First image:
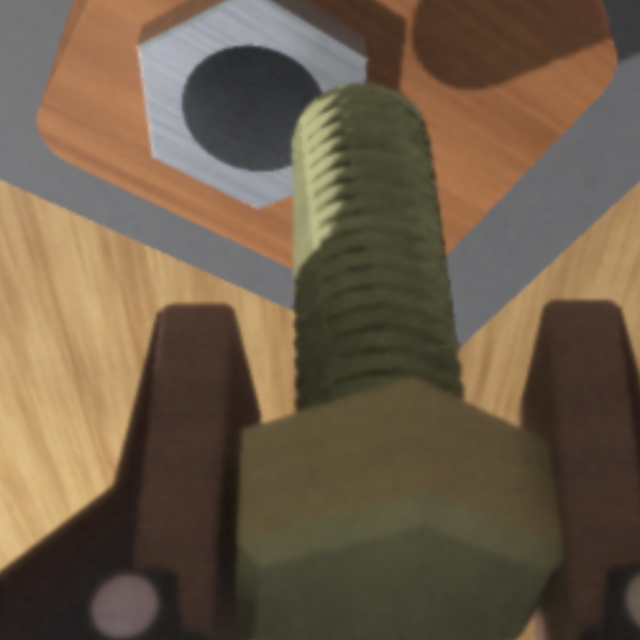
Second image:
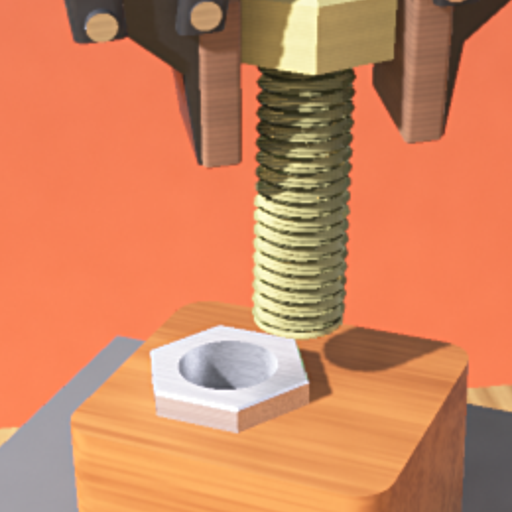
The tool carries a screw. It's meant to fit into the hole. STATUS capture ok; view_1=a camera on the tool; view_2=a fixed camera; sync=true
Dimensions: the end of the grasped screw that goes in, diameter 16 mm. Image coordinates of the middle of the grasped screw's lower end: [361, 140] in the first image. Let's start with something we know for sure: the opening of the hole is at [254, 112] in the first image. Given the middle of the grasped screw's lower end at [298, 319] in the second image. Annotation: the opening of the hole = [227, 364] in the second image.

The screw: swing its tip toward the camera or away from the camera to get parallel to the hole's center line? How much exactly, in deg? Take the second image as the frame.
0°
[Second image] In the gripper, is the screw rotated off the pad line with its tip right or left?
Left
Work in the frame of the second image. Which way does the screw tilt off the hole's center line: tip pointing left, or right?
Left
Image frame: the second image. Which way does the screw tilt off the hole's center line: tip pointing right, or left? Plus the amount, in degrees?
Left, 2°
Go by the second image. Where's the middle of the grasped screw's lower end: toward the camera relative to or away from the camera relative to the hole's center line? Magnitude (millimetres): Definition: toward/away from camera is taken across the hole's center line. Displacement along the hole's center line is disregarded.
Away, 3.2 mm
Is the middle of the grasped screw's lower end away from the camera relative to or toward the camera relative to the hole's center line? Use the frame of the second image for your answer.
Away
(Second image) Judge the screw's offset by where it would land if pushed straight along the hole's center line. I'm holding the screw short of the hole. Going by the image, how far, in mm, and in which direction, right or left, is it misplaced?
12.3 mm, right
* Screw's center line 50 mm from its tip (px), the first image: [387, 504]
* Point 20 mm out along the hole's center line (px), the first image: [244, 224]
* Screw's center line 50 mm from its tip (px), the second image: [307, 35]
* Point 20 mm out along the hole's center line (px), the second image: [223, 259]
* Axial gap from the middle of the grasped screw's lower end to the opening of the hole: 6.8 mm
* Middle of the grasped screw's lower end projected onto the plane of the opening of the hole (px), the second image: [298, 354]
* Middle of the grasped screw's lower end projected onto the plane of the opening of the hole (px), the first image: [361, 105]
